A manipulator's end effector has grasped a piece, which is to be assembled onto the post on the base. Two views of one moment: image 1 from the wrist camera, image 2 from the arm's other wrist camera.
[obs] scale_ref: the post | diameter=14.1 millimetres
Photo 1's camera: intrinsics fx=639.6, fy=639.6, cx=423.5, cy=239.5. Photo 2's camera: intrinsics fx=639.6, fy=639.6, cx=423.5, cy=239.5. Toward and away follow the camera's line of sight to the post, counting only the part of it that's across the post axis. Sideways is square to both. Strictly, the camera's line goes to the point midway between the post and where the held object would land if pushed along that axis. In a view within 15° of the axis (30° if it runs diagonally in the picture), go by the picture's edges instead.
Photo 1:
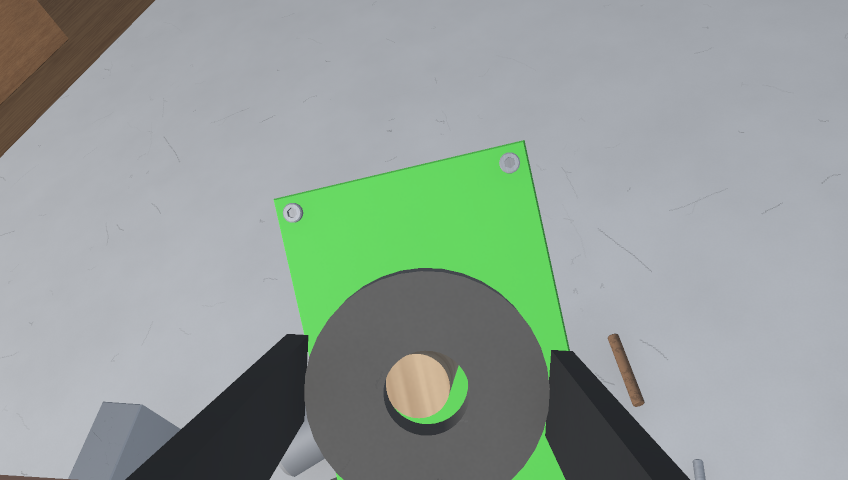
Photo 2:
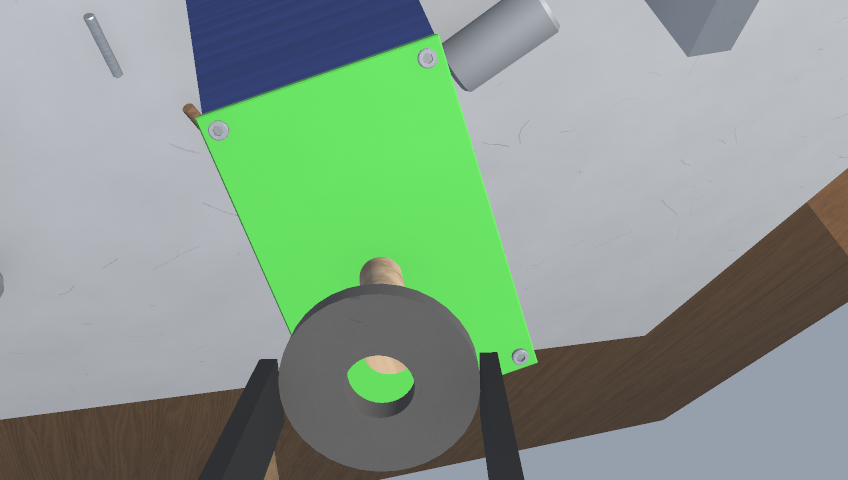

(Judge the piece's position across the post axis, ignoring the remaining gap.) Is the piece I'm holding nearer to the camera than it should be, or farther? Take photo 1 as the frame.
It's nearer than it should be.

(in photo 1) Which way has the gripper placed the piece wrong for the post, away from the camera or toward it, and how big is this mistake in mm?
Toward the camera, 3.6 mm.

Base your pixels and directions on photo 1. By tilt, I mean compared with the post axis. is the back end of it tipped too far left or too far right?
right

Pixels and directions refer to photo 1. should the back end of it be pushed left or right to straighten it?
left

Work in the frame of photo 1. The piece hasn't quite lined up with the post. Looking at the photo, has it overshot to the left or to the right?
It has overshot to the right.

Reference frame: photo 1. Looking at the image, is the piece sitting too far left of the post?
No
